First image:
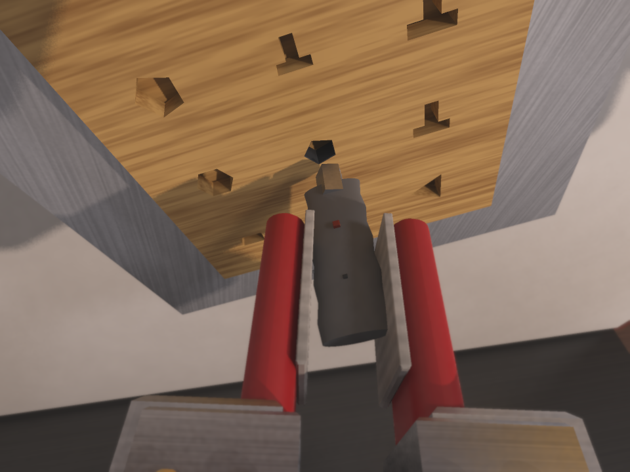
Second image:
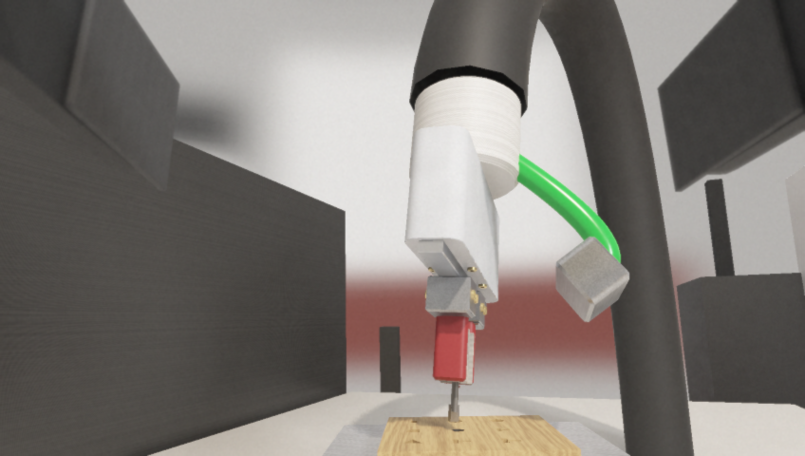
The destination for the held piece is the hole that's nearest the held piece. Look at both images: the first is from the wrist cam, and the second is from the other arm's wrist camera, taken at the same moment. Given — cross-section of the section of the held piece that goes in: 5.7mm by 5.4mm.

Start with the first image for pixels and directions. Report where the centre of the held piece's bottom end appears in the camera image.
(329, 172)

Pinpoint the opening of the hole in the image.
(320, 151)

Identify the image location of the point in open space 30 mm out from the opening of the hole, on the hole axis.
(350, 268)

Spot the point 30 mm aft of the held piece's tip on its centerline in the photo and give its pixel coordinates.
(349, 290)

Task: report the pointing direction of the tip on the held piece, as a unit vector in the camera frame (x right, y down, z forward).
[-0.09, -0.76, 0.65]

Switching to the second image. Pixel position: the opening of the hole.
(458, 430)

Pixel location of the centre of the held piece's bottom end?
(453, 421)

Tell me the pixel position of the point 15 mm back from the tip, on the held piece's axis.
(455, 390)

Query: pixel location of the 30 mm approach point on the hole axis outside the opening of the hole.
(455, 369)

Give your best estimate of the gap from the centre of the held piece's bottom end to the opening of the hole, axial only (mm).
4.5 mm

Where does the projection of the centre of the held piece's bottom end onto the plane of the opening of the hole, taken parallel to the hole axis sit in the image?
(453, 430)

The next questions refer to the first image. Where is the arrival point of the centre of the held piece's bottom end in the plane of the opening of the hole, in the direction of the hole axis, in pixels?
(325, 158)

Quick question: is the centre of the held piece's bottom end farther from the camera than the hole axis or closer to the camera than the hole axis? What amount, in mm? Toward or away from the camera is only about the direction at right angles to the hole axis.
Farther, 2.2 mm

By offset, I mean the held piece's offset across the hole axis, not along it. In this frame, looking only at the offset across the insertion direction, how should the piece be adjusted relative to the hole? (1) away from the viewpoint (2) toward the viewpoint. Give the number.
2

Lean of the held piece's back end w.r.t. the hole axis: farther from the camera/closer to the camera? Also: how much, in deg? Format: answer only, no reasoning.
Closer, 5°

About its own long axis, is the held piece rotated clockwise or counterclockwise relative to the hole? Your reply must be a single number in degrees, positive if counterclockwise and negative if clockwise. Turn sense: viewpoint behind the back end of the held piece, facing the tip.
2

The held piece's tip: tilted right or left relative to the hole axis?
Right

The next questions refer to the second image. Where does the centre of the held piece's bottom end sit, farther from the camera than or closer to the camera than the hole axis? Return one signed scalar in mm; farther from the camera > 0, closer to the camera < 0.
-0.7
